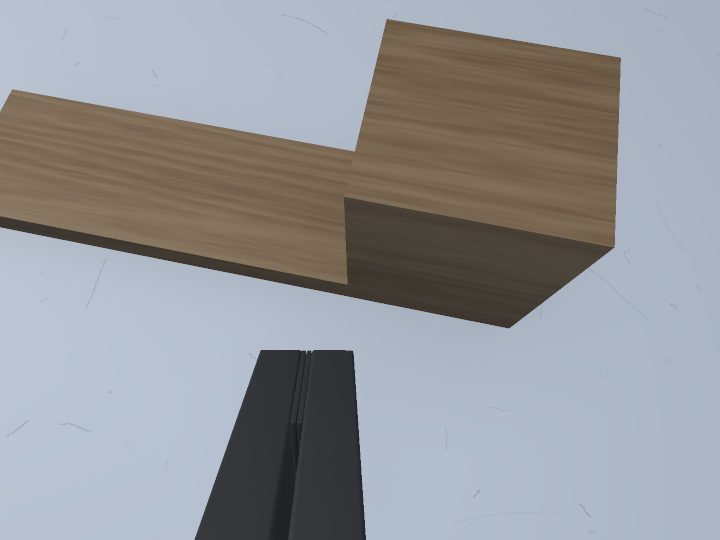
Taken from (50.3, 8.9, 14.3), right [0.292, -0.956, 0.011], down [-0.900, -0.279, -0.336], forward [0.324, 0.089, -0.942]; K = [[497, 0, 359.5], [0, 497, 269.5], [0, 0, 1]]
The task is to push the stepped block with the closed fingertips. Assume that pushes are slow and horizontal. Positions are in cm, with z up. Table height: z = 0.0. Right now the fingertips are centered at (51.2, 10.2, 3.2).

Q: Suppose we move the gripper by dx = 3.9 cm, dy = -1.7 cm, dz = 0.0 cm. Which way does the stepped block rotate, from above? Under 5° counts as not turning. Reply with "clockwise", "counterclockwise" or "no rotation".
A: counterclockwise

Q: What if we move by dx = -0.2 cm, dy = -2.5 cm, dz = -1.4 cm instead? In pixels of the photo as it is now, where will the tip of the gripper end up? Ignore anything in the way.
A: (411, 438)
